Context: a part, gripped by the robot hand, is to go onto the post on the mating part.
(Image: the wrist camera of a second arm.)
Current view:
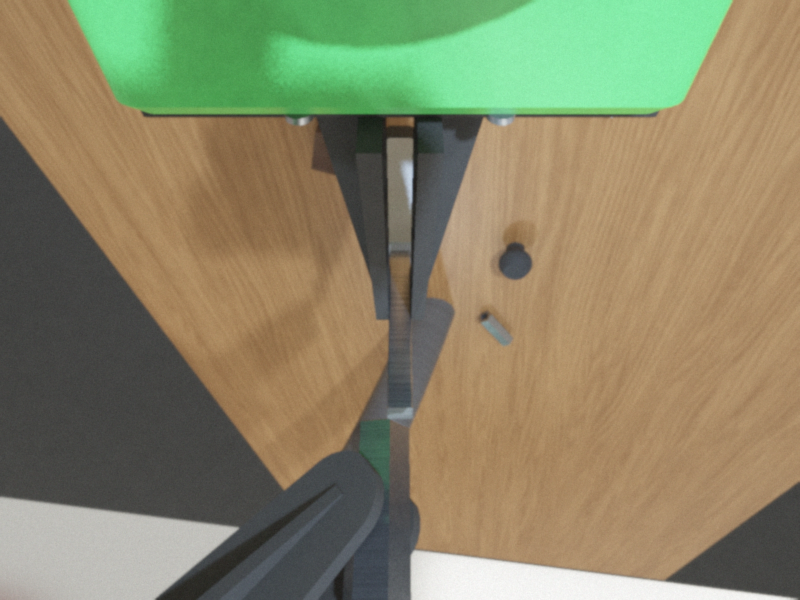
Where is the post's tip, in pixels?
(399, 413)
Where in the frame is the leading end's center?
(380, 429)
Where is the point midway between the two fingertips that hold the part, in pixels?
(390, 481)
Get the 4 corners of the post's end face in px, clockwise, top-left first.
(387, 407), (412, 407), (412, 418), (387, 418)
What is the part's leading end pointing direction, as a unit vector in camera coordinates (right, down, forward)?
[0.00, -0.79, 0.61]
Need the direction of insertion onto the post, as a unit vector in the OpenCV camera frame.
[0.00, -0.79, 0.61]
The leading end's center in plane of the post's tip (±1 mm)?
no
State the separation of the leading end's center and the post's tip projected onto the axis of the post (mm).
4.3 mm
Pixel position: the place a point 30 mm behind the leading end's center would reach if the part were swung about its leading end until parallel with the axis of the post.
(377, 562)
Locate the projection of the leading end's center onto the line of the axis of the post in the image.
(399, 429)
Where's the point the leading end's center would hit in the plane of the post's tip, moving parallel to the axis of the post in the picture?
(381, 413)
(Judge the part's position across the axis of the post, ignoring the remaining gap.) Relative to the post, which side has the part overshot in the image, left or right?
Left
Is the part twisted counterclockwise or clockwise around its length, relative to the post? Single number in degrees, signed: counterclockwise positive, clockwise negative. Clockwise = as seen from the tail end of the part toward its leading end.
10
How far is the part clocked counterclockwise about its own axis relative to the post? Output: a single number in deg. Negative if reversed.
10
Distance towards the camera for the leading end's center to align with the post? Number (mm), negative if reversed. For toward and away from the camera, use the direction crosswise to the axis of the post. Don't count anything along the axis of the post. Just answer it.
0.4
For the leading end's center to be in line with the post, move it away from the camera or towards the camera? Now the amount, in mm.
towards, 0.4 mm
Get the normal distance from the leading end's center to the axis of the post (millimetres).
4.8 mm
